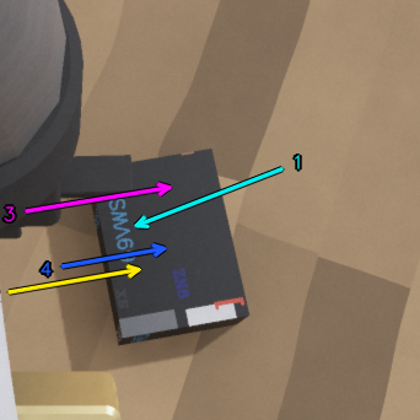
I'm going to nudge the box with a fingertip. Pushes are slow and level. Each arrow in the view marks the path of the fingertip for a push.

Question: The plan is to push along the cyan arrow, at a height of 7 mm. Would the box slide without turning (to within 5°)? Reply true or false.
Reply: false

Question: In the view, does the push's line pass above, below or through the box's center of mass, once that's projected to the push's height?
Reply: Above it

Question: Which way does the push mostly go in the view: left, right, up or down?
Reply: left
